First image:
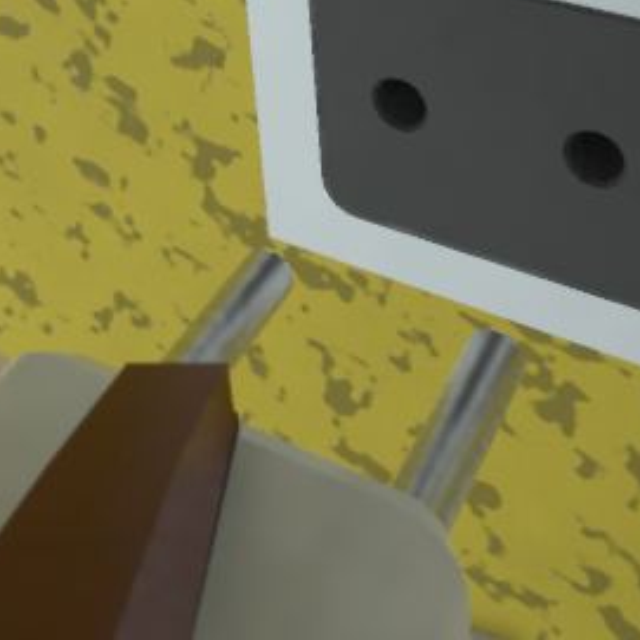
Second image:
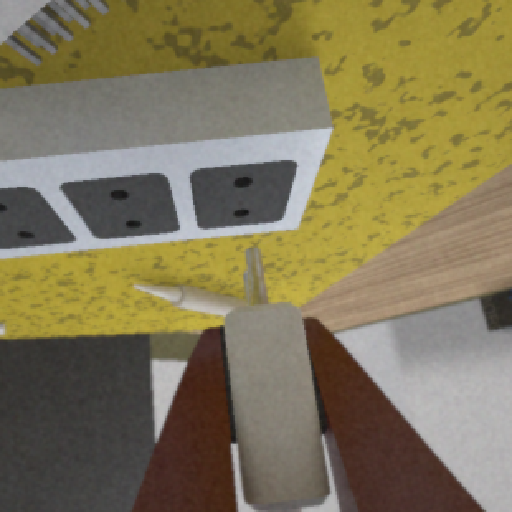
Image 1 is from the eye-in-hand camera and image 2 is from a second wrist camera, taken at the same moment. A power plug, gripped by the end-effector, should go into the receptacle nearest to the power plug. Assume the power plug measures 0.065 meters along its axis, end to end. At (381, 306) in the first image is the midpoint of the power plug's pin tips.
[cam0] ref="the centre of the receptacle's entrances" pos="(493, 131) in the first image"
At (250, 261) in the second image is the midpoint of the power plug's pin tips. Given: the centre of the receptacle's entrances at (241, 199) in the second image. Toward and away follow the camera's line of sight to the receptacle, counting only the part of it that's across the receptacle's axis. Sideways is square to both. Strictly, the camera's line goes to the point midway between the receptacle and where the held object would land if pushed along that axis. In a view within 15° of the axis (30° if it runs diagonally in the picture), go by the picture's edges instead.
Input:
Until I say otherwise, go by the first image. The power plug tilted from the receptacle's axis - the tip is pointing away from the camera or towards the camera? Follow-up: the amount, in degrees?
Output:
0°
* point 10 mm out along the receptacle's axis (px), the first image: (445, 205)
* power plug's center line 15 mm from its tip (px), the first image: (265, 486)
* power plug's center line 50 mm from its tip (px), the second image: (274, 438)
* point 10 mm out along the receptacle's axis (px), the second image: (245, 228)
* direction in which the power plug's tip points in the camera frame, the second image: [-0.10, -0.95, 0.28]
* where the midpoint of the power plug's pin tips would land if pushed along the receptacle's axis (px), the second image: (242, 199)
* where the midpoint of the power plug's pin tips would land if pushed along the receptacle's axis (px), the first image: (493, 133)

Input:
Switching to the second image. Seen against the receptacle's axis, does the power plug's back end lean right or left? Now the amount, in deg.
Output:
0°
